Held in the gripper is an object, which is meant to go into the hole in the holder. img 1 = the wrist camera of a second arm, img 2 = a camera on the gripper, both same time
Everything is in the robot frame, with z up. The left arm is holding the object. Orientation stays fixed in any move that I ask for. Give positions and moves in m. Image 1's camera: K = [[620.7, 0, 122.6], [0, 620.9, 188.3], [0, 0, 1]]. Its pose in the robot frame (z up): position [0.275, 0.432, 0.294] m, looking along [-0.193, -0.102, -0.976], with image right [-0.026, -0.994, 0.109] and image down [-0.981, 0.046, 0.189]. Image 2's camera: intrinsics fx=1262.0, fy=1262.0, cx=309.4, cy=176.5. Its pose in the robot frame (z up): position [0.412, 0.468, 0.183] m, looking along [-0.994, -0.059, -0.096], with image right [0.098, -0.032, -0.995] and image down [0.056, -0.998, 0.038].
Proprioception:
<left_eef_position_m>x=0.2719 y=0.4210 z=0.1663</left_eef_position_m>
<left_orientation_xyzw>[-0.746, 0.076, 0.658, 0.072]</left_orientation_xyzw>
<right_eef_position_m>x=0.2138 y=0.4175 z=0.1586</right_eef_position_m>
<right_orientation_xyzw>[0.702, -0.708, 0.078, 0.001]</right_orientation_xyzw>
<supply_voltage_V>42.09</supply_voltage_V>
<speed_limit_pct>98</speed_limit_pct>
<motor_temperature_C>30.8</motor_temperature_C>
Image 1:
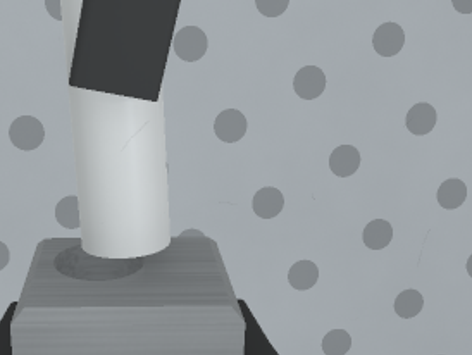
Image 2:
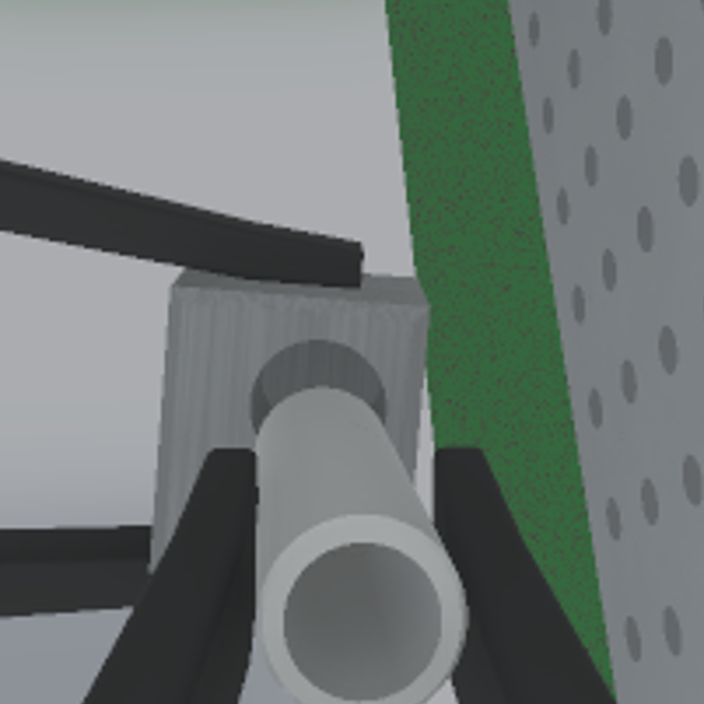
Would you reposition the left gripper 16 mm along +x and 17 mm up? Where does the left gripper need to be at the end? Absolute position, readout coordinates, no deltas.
x=0.2879 y=0.4210 z=0.1833

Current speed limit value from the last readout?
98%

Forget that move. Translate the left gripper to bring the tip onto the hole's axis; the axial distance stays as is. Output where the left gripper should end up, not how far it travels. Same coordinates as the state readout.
x=0.2718 y=0.4269 z=0.1667
